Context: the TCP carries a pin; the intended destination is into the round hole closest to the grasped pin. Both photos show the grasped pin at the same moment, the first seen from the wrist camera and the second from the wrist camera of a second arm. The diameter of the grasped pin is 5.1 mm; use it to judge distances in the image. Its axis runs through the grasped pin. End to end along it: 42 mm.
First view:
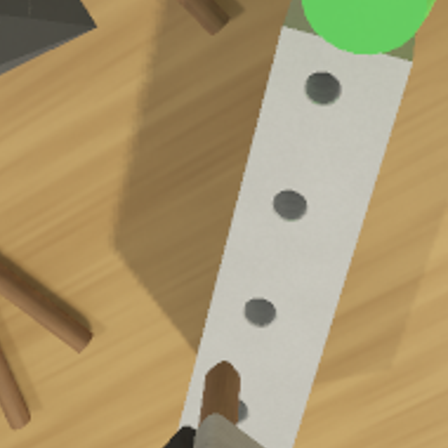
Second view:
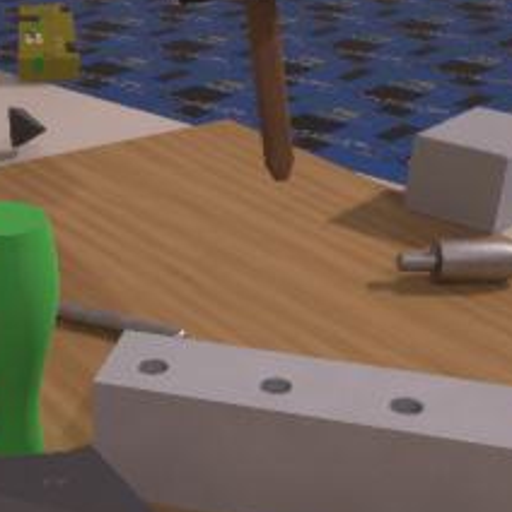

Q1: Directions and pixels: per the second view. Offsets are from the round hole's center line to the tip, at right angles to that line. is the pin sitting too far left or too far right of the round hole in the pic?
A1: too far left
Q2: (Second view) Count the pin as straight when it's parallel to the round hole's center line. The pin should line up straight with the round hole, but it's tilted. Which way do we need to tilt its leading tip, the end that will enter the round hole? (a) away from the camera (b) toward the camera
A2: a
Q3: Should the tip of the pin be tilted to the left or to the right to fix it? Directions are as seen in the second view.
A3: The tip should be tilted to the left.
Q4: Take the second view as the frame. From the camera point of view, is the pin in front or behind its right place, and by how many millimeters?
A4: In front, 3.2 mm
